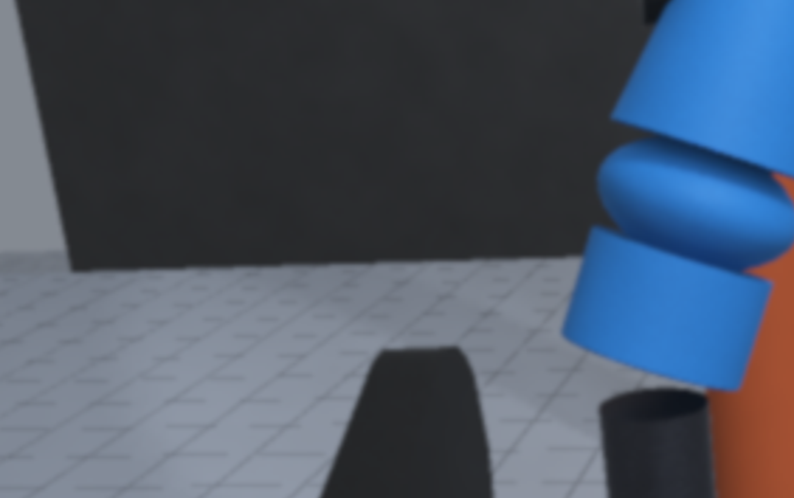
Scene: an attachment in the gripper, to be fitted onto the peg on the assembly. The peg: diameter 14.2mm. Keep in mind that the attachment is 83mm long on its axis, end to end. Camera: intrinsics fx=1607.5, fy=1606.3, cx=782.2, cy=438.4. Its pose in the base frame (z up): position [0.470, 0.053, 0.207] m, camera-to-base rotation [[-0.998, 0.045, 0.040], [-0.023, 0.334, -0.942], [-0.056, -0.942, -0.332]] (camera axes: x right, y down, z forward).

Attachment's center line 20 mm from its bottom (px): [696, 212]

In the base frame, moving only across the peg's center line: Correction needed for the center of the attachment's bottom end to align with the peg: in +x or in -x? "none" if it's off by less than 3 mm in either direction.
none
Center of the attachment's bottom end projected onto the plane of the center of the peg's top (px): [653, 397]
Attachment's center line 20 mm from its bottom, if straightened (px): [637, 207]

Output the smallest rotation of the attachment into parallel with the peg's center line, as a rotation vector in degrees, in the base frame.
[-11, 21, 0]
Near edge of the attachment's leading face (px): [657, 375]
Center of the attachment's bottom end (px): [650, 361]

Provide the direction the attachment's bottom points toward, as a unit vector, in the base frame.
[0.35, 0.20, -0.92]
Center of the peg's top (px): [653, 404]

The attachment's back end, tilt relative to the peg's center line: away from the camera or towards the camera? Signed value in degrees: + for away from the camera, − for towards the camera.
9

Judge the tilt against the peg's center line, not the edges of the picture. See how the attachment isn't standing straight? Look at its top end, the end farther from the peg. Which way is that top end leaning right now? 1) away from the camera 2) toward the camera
1
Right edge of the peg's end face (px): [708, 399]
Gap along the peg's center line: 4.8 mm

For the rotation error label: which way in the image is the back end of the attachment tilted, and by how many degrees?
Right, 22°

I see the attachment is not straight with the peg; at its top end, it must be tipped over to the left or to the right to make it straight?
It must be tipped to the left.

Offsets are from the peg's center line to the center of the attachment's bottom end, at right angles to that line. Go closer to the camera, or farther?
Closer.

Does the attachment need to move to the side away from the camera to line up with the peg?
No
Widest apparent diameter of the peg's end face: 110 px
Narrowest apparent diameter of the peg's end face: 34 px
